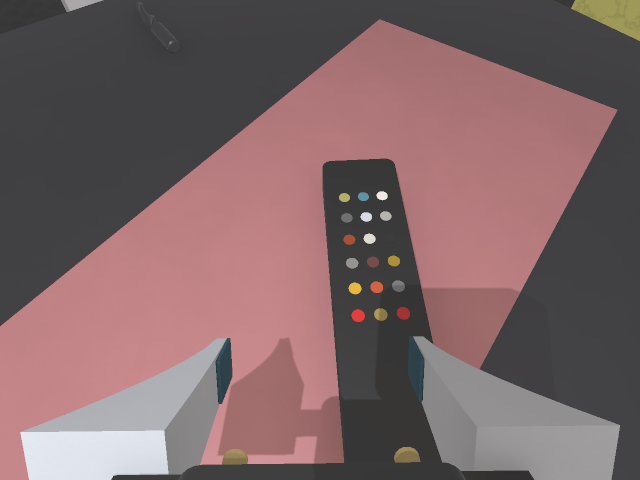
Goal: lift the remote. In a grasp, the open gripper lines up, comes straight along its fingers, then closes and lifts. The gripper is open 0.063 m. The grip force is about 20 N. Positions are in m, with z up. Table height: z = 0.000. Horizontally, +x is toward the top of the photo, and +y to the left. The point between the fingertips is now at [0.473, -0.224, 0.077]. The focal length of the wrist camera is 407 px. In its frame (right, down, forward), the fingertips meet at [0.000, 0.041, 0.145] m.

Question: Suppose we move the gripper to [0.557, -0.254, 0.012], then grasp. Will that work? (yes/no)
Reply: yes

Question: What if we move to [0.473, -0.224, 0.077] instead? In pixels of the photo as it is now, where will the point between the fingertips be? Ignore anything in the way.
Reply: [321, 355]

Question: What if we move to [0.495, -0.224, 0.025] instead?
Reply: [320, 344]

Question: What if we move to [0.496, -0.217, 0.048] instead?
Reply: [304, 325]

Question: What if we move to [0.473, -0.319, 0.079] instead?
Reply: [590, 354]

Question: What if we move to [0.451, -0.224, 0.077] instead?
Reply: [320, 423]

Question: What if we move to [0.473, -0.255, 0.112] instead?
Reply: [431, 318]

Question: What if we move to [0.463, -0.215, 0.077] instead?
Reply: [296, 386]
